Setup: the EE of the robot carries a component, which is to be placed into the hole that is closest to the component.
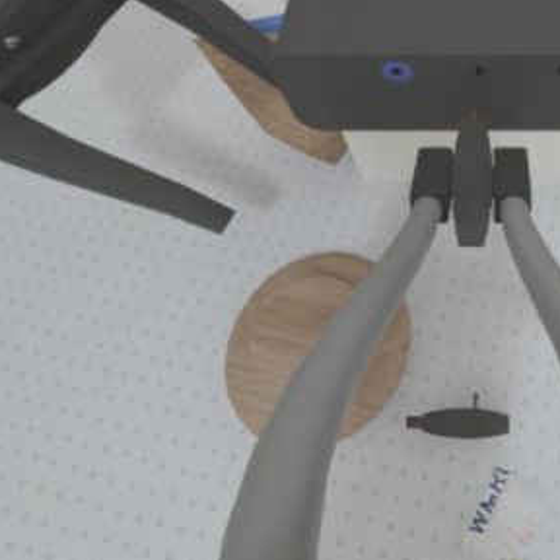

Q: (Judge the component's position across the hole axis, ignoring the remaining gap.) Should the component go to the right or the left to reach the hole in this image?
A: The right
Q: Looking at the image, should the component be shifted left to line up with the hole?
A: No
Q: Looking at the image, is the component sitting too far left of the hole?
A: Yes
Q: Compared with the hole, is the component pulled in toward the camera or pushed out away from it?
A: Pushed out
